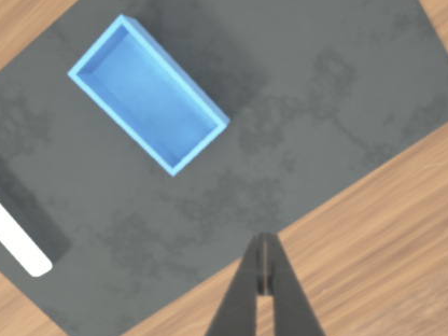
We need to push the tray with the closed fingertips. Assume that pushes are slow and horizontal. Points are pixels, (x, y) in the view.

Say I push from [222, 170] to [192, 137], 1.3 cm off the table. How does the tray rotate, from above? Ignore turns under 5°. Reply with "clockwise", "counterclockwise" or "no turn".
no turn
